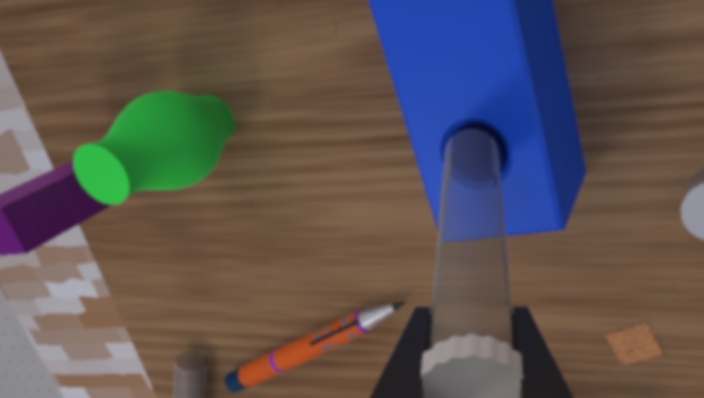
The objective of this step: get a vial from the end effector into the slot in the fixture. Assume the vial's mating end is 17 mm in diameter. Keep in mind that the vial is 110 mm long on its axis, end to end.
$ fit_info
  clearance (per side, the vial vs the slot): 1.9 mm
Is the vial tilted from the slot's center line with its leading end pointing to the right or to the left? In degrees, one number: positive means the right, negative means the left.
-17
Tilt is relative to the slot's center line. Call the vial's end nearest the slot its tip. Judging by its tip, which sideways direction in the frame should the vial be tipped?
Right
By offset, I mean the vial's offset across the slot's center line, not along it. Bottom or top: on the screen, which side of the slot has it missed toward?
top
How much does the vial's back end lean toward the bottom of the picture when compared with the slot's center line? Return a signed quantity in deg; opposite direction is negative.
2
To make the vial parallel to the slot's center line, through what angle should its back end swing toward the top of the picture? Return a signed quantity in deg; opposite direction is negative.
2
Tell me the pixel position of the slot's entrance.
[475, 154]
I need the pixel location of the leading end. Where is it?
[471, 153]
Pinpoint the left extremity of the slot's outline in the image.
[445, 151]
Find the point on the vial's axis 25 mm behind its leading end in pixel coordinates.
[471, 188]
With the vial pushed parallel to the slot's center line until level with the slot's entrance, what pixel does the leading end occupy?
[476, 147]
